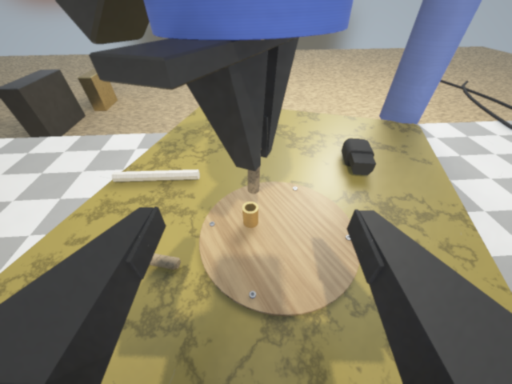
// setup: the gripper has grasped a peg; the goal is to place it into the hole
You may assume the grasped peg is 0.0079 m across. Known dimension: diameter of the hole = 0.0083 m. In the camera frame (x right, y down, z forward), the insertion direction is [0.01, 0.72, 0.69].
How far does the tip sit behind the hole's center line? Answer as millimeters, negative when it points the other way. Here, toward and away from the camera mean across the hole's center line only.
-1.4
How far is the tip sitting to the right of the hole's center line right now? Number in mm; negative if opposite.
2.5
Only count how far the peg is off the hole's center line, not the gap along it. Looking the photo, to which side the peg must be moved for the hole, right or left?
Left
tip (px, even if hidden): [253, 190]
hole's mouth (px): [250, 207]
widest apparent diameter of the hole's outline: 11 px
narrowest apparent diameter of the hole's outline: 8 px
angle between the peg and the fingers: 6°
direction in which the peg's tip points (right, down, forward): [-0.02, 0.68, 0.73]
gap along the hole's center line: 17.5 mm
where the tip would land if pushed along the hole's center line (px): [253, 208]
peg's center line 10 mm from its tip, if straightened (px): [253, 179]
